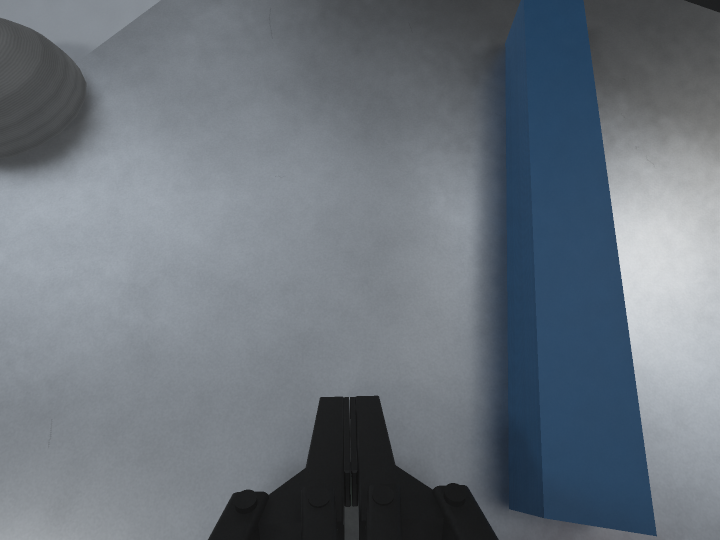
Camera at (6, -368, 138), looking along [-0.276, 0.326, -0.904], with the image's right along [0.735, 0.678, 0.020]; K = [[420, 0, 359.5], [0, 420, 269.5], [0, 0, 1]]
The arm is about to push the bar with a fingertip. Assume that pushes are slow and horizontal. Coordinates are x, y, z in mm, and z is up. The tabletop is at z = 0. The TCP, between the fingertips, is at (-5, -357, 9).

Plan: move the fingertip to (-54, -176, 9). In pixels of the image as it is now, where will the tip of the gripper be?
(539, 39)

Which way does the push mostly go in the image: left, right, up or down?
up

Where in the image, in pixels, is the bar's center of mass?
(553, 201)

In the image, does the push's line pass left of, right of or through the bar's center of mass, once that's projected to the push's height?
Left of it

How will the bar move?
It slides, and turns clockwise by about 10° (seen from above).
